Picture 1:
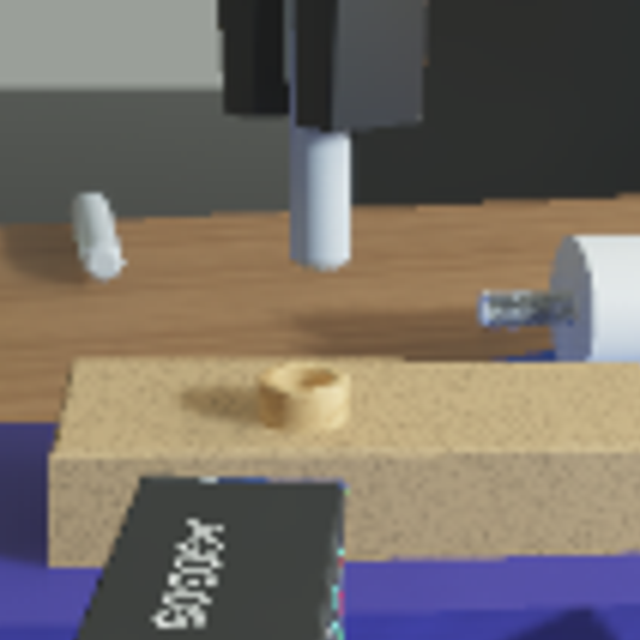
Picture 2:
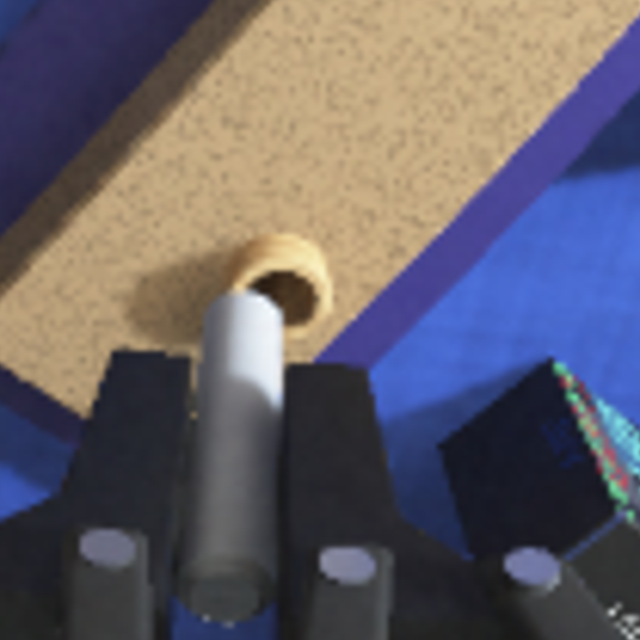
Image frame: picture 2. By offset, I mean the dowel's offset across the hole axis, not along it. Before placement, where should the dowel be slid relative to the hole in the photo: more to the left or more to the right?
It should be slid more to the right.
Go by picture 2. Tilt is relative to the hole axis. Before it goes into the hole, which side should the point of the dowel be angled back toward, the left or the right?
It should be angled back toward the left.
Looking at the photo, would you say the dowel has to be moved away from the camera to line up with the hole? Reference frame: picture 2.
Yes
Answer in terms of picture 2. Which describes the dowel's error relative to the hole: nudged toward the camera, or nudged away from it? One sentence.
It's nudged toward the camera.
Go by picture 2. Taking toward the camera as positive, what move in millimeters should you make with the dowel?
-8.4 mm
